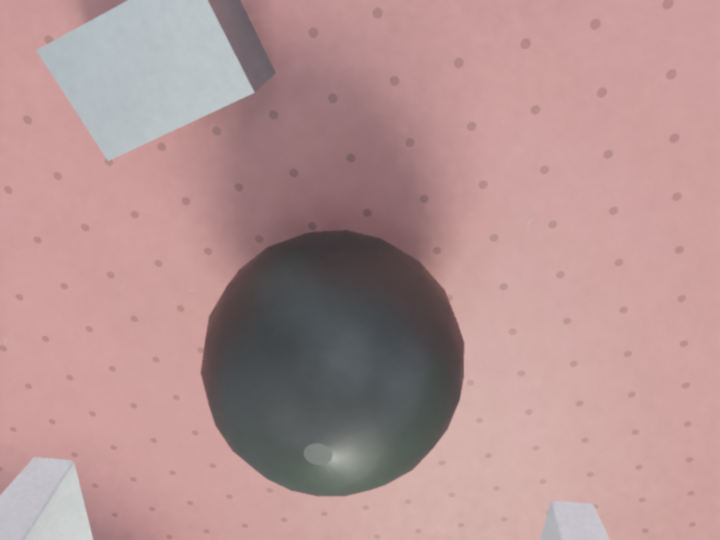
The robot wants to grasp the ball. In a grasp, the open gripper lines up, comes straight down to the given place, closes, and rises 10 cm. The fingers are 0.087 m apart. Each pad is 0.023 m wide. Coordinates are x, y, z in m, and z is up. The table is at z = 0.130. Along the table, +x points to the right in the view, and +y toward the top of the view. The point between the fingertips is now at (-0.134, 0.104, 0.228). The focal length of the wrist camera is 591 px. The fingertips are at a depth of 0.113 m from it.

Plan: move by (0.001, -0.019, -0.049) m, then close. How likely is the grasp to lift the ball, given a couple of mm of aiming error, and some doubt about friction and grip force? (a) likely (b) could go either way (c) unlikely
b

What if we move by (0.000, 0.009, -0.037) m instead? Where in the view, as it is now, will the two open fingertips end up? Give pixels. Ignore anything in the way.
(148, 355) and (512, 383)
